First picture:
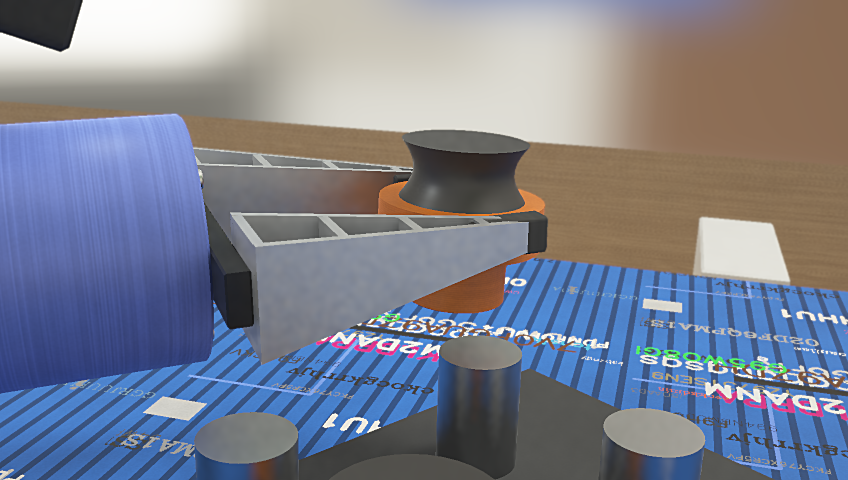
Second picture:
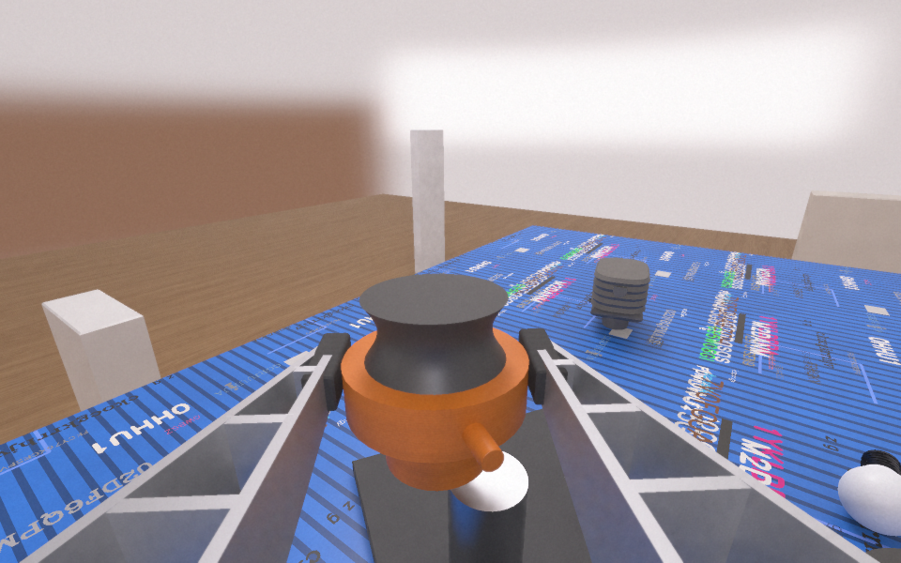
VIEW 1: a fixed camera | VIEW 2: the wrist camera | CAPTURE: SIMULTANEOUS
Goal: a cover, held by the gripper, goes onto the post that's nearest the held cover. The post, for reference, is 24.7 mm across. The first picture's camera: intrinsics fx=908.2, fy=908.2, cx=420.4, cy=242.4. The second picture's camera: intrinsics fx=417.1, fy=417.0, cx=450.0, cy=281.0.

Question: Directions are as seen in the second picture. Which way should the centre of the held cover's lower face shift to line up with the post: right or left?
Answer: Right
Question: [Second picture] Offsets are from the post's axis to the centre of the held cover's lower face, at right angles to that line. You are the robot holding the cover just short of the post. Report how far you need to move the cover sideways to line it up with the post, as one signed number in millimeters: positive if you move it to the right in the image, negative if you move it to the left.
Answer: +14.9 mm
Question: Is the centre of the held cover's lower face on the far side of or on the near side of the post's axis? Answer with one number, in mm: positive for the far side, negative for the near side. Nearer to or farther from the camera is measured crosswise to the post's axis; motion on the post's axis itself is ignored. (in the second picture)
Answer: -3.3
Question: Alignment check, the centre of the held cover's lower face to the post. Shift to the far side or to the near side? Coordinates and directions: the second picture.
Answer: Far side
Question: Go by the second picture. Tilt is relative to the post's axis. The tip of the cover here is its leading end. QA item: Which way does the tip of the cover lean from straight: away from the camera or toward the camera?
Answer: The tip leans 2.1° toward the camera.
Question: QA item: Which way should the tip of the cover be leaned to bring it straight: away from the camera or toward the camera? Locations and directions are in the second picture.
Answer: The tip should be leaned 2.1° away from the camera.
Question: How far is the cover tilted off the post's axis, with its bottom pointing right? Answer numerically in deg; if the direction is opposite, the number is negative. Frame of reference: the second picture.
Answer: 0.3
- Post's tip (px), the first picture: [480, 351]
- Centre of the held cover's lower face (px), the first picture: [454, 296]
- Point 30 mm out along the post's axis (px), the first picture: [485, 256]
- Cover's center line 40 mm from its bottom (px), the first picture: [463, 168]
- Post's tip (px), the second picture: [487, 477]
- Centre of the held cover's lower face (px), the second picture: [437, 451]
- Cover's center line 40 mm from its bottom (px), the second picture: [434, 325]
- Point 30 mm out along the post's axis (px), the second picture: [490, 394]
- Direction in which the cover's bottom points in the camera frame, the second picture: [0.01, 0.95, 0.31]
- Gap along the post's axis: 12.4 mm
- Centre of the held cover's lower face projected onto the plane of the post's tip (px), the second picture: [438, 484]
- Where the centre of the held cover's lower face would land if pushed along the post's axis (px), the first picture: [453, 333]
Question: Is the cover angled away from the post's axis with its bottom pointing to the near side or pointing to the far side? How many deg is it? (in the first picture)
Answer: Near side, 1.1 degrees
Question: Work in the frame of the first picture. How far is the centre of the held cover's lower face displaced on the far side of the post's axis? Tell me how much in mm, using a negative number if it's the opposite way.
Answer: 12.7
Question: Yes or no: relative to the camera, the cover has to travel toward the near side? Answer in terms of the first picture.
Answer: Yes
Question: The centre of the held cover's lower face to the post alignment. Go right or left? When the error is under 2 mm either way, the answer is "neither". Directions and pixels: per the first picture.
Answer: Right
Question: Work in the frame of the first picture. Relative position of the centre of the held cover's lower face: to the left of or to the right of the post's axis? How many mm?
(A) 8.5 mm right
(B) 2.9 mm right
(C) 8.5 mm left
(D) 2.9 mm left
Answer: C
